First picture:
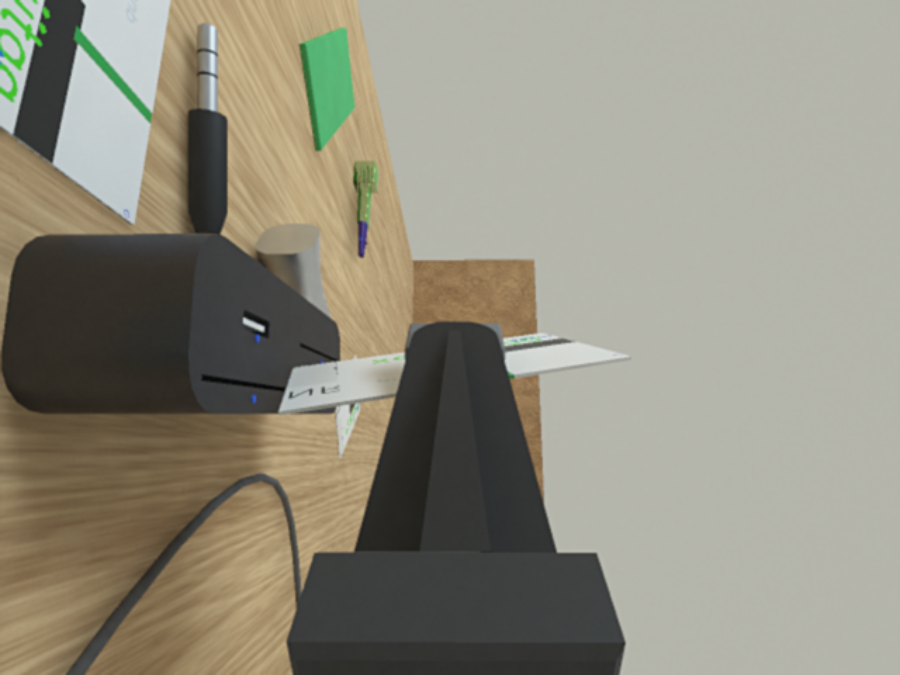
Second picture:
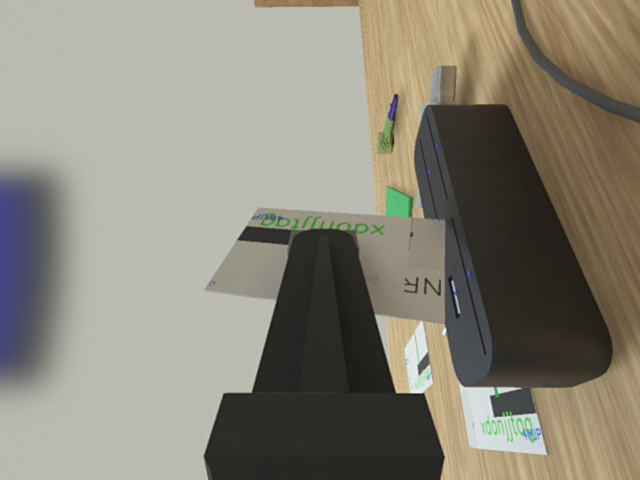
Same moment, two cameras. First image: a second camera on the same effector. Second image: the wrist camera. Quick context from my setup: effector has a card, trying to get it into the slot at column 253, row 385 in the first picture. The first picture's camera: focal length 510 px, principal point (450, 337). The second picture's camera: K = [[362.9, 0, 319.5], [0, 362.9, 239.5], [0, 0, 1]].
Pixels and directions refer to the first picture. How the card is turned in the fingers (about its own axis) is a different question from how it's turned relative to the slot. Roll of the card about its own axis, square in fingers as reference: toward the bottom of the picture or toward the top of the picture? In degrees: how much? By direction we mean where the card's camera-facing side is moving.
Up, 16.5°
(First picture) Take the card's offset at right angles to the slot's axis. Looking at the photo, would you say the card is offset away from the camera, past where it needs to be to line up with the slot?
Yes
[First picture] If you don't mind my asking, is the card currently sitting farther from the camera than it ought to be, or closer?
farther
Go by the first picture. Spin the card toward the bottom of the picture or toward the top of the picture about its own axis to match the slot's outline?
Up
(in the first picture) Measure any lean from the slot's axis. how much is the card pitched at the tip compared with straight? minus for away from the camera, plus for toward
+12.7°
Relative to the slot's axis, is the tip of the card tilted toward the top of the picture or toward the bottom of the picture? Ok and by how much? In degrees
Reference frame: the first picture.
Down, 8.6°
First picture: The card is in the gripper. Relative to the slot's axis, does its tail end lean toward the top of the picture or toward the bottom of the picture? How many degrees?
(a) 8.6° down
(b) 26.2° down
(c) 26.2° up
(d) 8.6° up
d
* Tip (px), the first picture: (287, 387)
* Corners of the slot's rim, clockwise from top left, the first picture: (204, 374), (287, 387), (287, 392), (203, 381)
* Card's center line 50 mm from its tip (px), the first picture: (466, 360)
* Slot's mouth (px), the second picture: (466, 278)
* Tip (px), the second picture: (445, 264)
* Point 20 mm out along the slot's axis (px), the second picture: (411, 278)
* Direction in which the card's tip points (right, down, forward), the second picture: [0.96, 0.08, -0.26]
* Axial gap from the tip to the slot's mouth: 6.8 mm
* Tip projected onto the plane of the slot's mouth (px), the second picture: (463, 264)
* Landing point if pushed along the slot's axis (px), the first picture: (261, 387)
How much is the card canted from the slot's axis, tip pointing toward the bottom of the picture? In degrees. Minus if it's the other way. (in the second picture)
6.1
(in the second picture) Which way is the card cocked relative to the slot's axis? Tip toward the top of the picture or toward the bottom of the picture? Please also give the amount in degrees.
Down, 6.1°
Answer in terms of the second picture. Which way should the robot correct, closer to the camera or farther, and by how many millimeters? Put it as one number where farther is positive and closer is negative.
-2.5 mm
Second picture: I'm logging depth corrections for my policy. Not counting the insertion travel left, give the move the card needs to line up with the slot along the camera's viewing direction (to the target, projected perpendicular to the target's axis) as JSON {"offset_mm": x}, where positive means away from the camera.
{"offset_mm": -2.5}
